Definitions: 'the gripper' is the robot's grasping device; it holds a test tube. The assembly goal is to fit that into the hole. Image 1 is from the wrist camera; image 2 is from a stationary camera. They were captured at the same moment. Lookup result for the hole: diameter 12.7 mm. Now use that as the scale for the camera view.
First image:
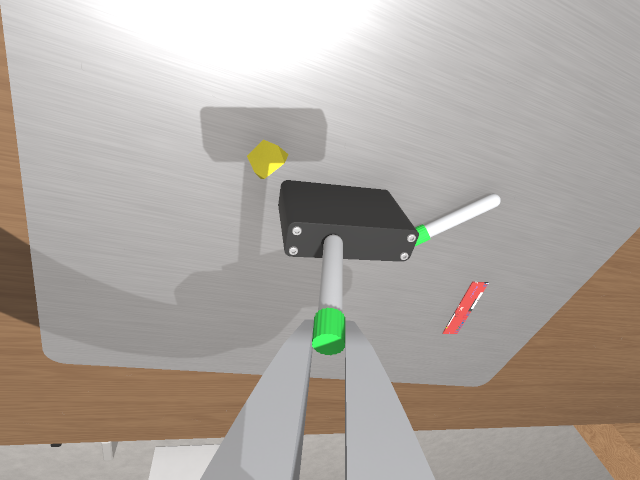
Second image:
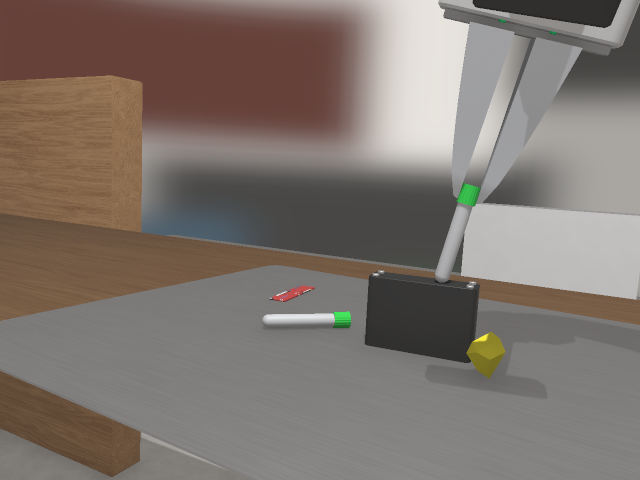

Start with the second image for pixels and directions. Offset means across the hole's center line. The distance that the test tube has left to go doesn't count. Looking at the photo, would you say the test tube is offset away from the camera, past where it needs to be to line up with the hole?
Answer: No

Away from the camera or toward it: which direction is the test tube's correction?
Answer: Away from the camera.

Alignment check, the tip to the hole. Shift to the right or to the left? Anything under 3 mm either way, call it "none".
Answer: none

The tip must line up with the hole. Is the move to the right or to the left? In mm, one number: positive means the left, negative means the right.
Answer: -1

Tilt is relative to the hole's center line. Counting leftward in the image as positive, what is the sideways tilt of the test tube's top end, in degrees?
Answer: -13°
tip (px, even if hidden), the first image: (333, 238)
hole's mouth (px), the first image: (331, 242)
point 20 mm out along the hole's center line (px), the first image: (337, 262)
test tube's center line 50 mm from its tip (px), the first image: (330, 296)
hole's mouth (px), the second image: (441, 282)
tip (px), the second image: (440, 282)
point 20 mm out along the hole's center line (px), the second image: (443, 257)
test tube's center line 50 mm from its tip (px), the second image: (459, 221)
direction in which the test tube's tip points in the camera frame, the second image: [-0.27, 0.95, 0.17]
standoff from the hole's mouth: 0 mm
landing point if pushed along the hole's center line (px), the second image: (440, 282)
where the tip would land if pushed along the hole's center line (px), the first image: (333, 238)

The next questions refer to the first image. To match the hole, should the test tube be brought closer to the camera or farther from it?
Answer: Farther

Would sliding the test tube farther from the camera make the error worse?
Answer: No
